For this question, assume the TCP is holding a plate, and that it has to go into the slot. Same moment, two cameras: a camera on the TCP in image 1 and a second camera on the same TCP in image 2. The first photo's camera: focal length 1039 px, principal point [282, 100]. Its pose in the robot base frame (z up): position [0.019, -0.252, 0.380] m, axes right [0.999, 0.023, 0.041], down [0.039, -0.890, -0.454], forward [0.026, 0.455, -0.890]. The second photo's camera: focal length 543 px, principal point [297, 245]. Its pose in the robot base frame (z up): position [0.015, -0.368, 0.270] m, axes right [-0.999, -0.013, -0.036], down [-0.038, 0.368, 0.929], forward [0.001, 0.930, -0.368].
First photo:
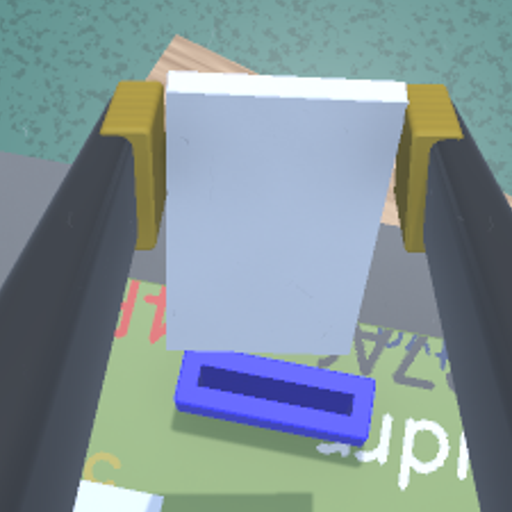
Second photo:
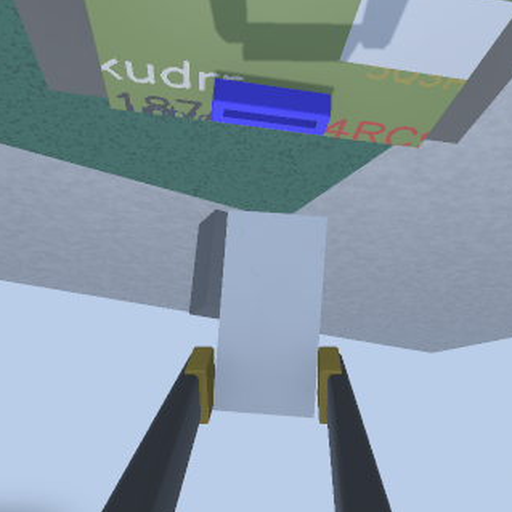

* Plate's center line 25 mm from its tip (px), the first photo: [267, 260]
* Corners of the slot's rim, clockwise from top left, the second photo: [223, 108], [317, 121], [314, 128], [223, 116]
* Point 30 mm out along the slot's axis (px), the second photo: [265, 195]
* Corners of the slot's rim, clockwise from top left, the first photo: [201, 364], [354, 394], [351, 416], [196, 386]
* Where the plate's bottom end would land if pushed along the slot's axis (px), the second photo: [283, 120]
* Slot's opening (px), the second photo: [270, 119]
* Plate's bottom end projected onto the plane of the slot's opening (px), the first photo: [254, 385]
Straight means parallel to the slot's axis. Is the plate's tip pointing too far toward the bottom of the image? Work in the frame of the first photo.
Yes
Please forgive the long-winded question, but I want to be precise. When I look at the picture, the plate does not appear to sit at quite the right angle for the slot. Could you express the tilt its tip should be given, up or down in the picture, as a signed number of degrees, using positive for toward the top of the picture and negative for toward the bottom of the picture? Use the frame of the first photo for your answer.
+17.6°
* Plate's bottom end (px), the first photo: [258, 343]
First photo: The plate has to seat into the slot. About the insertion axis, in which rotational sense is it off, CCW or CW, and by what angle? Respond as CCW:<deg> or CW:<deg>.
CCW:10.3
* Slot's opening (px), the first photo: [275, 390]
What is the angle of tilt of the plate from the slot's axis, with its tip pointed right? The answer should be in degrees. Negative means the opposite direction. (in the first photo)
-2.2
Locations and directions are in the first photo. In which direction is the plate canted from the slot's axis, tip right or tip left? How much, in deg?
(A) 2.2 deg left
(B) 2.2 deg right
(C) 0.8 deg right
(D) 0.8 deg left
A
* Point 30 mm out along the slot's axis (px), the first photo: [281, 356]
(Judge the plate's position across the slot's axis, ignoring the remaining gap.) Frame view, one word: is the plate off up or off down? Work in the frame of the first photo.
up
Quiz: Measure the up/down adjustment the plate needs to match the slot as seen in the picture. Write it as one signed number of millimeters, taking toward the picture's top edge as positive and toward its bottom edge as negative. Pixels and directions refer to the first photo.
-1 mm
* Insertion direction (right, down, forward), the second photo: [0.04, -0.93, 0.37]
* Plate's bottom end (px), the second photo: [277, 213]
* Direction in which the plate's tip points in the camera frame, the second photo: [0.07, -1.00, 0.07]
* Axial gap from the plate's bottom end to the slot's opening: 36 mm
